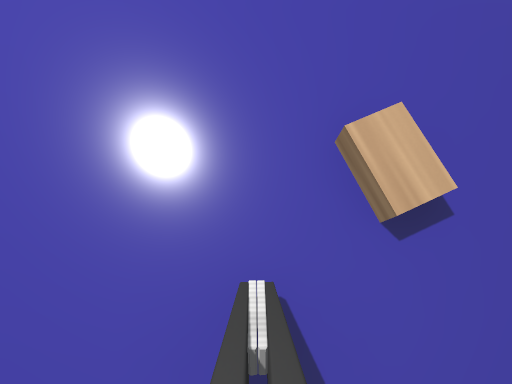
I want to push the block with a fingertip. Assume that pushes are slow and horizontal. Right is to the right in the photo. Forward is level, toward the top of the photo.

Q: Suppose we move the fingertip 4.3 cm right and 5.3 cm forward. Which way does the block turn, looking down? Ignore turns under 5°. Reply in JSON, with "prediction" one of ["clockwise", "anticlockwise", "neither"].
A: {"prediction": "clockwise"}
